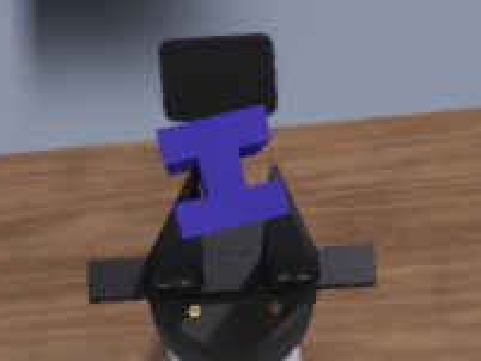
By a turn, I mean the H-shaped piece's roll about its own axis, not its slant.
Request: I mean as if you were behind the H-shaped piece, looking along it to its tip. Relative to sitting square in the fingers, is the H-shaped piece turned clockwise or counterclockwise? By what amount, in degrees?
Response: 10° clockwise

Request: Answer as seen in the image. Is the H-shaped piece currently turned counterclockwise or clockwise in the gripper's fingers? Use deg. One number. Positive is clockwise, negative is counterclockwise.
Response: -10

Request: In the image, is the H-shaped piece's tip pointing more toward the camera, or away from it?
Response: Toward
